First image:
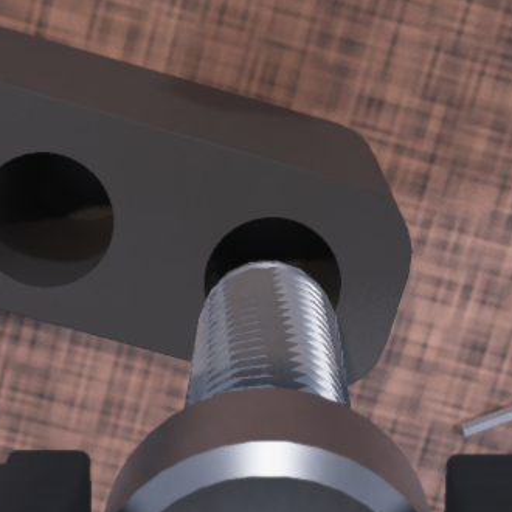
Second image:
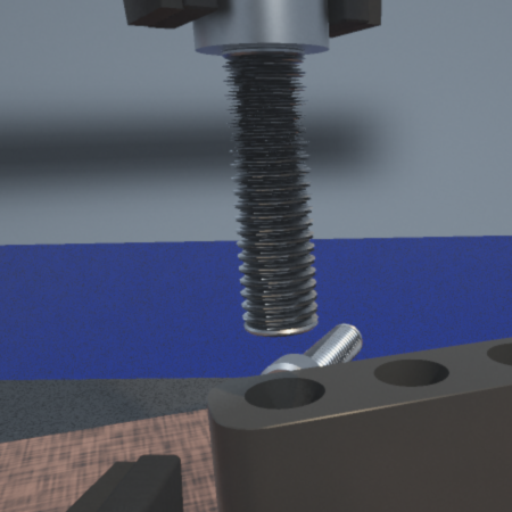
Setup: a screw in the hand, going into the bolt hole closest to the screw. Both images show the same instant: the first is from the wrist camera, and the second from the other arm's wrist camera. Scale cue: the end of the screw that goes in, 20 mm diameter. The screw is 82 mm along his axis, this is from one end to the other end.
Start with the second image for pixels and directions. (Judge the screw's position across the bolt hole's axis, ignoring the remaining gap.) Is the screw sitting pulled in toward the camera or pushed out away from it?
Pushed out away from the camera, 1 mm.
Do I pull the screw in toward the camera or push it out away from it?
Pull it in toward the camera, 1 mm.
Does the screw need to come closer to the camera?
Yes.
